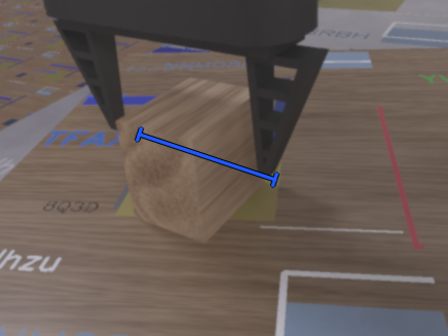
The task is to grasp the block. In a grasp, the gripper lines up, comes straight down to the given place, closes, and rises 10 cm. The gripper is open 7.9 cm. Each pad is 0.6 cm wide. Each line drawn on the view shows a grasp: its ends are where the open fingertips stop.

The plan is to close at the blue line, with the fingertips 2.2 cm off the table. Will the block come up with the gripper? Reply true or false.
true
